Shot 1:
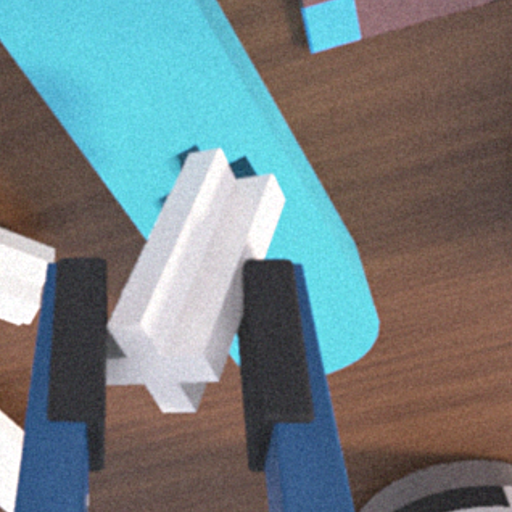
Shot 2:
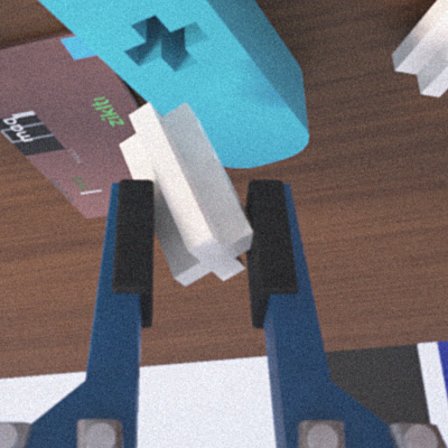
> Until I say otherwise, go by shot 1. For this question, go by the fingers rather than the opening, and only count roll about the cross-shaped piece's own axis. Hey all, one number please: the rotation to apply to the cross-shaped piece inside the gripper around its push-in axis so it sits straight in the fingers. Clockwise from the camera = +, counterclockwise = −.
28°
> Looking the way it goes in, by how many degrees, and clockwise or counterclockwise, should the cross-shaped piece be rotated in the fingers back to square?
It should be rotated 28° clockwise back to square.
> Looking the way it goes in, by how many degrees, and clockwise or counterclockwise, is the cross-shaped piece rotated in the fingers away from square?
It's rotated 28° counterclockwise away from square.
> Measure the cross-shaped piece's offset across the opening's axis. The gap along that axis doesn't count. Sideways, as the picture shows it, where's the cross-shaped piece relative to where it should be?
Too far right
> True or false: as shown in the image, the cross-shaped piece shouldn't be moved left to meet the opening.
False
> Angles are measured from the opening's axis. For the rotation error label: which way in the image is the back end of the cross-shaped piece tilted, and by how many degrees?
Left, 21°
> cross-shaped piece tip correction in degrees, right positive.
-21
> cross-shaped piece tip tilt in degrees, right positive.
21
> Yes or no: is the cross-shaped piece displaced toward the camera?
Yes
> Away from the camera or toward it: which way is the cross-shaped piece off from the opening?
toward
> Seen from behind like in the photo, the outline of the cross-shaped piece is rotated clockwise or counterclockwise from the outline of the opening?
clockwise
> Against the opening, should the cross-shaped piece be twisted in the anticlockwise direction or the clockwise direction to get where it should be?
anticlockwise
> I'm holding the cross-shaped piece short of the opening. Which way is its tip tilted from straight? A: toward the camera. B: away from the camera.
A
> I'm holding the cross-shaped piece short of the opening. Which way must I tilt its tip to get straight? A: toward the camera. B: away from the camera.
B
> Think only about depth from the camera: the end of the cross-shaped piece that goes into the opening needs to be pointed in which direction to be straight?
Away from the camera
